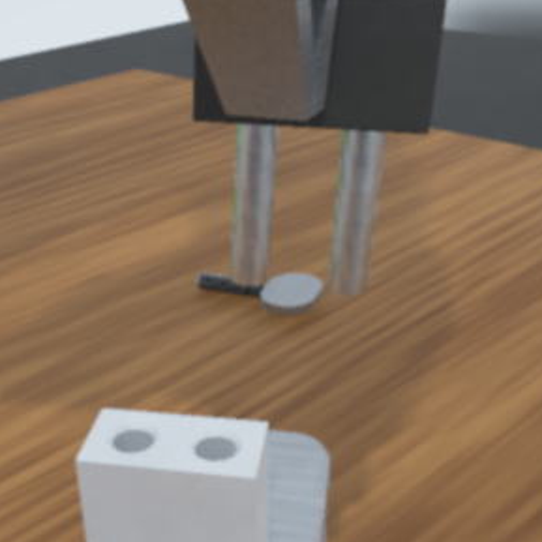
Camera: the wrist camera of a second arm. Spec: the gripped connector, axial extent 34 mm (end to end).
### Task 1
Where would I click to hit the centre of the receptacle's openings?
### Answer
(173, 440)

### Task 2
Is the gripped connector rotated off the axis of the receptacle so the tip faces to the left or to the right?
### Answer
Left

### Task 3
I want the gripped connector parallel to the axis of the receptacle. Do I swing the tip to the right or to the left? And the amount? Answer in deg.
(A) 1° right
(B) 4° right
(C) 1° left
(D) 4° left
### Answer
B

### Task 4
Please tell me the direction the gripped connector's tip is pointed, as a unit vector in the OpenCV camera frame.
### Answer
[-0.02, 0.92, 0.40]

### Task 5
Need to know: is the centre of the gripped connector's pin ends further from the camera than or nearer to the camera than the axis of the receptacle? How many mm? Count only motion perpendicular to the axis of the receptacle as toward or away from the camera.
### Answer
3.8 mm nearer

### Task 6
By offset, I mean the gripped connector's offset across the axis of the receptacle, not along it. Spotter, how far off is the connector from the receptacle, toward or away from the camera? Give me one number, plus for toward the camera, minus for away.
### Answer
+3.8 mm

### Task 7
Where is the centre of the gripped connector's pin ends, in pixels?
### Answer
(297, 283)

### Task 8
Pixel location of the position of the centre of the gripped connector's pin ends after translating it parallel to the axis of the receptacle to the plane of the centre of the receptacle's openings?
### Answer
(295, 455)

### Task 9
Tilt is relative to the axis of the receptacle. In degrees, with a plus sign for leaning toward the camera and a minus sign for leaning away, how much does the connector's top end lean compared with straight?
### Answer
-5°

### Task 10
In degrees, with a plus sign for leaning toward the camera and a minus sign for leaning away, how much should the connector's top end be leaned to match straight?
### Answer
+5°

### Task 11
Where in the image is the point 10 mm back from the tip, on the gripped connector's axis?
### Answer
(304, 204)

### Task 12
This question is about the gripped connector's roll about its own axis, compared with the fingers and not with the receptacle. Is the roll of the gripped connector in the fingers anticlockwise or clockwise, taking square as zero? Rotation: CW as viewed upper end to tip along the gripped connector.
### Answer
Anticlockwise

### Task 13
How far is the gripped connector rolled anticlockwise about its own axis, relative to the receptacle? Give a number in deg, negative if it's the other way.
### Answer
1

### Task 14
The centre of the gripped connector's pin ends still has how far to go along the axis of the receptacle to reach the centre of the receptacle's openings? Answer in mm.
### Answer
26.0 mm

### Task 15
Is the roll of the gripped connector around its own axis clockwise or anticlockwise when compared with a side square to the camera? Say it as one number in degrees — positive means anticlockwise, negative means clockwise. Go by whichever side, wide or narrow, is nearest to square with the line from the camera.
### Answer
-3

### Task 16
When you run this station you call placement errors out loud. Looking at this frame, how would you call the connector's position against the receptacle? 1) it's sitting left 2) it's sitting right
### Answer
2

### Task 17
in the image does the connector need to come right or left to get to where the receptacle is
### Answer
left
